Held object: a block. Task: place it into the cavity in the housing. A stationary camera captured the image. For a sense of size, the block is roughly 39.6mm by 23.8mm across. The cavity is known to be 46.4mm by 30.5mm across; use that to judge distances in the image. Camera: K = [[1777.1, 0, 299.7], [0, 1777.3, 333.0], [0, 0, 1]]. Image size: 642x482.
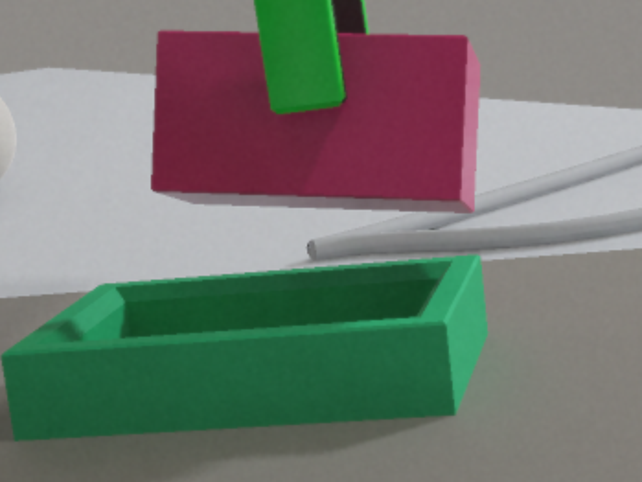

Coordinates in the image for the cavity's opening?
[253, 300]

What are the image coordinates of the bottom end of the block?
[318, 203]

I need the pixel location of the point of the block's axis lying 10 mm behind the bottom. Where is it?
[321, 127]

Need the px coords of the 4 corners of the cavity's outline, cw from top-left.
[55, 339], [123, 288], [437, 264], [407, 314]

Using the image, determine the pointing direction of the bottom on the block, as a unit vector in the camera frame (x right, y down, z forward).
[-0.04, 1.00, 0.01]

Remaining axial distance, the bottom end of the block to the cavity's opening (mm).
13 mm

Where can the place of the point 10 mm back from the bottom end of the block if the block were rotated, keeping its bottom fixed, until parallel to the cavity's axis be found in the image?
[309, 127]

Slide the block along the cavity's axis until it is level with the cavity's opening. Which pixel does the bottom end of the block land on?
[328, 295]

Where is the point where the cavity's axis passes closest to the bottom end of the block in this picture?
[242, 209]

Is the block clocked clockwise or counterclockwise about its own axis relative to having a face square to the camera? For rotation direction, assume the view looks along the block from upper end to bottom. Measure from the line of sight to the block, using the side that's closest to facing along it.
Clockwise

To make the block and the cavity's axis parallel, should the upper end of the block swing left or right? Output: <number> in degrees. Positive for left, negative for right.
9

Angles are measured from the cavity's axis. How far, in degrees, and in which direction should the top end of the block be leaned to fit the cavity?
9° to the left

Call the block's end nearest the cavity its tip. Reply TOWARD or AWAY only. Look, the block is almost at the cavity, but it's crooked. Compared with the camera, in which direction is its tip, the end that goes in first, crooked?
TOWARD

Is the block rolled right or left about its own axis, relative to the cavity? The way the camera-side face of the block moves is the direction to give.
Right

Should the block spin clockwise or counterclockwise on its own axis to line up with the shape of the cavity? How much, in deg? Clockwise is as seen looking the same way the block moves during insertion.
2 deg clockwise

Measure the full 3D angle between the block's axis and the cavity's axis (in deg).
15
